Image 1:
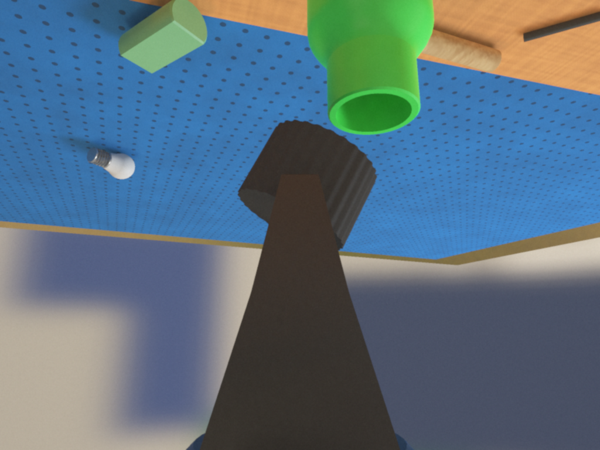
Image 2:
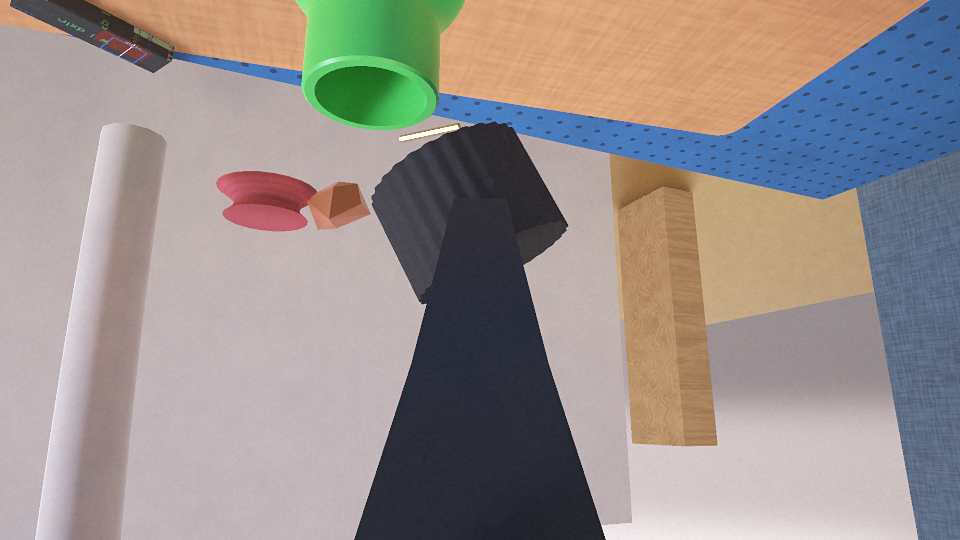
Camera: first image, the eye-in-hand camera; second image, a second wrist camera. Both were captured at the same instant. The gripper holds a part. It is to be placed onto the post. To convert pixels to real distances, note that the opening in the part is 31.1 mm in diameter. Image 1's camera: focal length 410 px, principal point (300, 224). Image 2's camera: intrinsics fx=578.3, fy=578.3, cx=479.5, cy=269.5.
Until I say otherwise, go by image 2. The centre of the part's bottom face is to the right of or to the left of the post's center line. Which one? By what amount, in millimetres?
Right, 16.8 mm

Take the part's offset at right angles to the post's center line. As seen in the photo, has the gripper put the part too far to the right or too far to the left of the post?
It has put it too far to the right.

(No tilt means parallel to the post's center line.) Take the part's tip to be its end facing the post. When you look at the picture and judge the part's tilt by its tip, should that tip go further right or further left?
The tip should go further right.

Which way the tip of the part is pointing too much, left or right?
It points too much to the left.
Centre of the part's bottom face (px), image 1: (324, 156)
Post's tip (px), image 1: (373, 114)
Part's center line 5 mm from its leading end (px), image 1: (317, 170)
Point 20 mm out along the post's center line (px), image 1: (376, 170)
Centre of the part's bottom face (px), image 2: (445, 172)
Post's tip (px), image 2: (371, 98)
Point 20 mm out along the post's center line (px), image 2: (367, 181)
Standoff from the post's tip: 16.5 mm
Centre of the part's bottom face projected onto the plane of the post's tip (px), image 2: (446, 105)
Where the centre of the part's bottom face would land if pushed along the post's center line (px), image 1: (323, 109)
